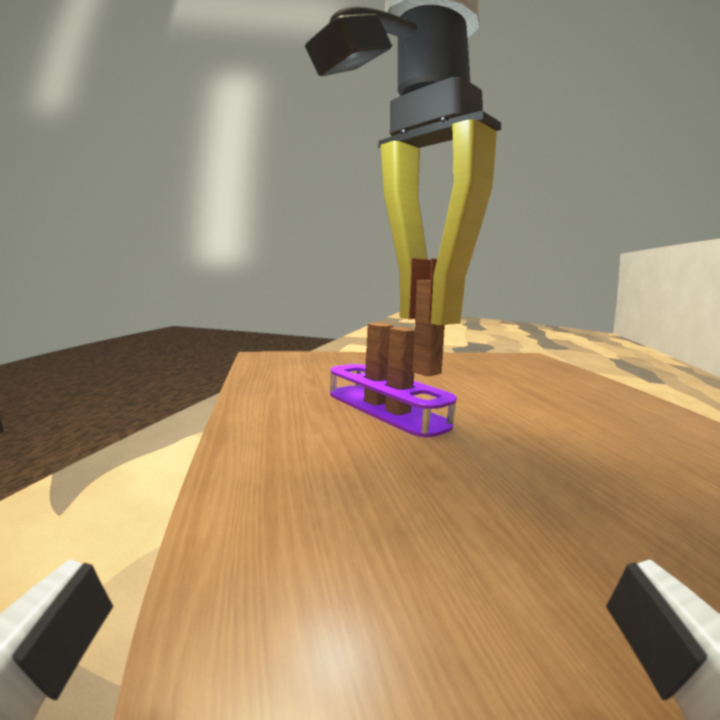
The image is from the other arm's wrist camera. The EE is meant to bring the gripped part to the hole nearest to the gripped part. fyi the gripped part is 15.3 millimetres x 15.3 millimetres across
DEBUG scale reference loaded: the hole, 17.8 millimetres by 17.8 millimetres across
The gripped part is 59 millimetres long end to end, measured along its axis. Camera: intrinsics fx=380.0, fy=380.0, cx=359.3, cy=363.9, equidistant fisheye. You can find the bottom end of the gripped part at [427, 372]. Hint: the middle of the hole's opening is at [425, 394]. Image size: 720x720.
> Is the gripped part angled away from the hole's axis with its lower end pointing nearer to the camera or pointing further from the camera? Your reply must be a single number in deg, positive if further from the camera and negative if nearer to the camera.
+2
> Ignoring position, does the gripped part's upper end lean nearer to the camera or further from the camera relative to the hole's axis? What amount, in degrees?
2 degrees nearer
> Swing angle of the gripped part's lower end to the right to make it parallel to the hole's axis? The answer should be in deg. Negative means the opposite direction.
-1
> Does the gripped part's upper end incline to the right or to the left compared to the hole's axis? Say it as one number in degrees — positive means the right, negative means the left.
-1
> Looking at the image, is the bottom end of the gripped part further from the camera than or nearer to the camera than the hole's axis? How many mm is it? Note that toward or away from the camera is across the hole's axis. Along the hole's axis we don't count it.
Hard to tell from this view: probably between 2.0 mm nearer and 8.0 mm further. I'd look again from closer, or from another side.
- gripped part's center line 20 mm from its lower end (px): [429, 342]
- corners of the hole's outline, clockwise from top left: [406, 393], [424, 389], [444, 396], [426, 400]
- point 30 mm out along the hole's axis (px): [429, 350]
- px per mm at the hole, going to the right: 1.5
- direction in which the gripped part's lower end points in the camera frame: [-0.02, 0.97, 0.25]
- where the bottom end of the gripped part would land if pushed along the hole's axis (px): [425, 394]
